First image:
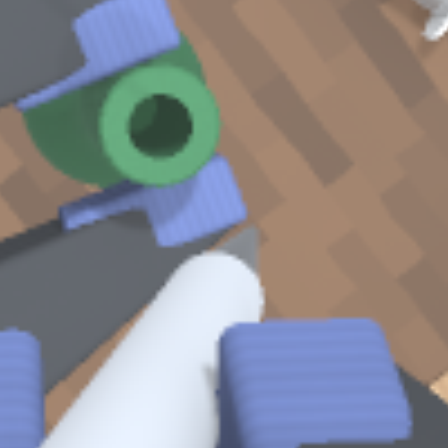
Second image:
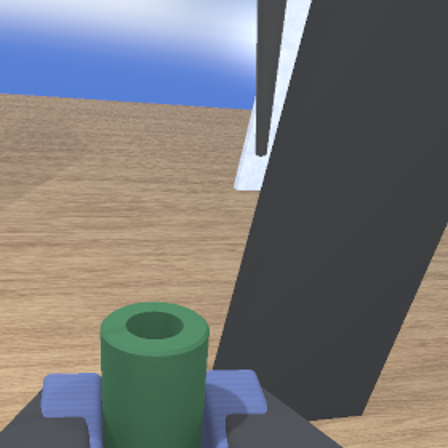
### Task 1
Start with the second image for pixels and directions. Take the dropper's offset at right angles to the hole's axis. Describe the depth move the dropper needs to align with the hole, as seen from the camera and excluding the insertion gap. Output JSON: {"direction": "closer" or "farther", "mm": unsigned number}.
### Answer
{"direction": "closer", "mm": 5.0}
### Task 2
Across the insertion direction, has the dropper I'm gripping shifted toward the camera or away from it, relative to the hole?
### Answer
It has shifted away from the camera.
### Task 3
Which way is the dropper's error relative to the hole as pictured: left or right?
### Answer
Right
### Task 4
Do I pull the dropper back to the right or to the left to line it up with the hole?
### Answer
left
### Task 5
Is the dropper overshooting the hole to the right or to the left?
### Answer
right
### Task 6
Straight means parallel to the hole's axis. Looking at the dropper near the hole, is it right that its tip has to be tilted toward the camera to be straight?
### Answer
Yes
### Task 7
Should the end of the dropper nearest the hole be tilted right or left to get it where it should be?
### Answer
left
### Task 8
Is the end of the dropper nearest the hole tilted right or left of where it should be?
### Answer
right
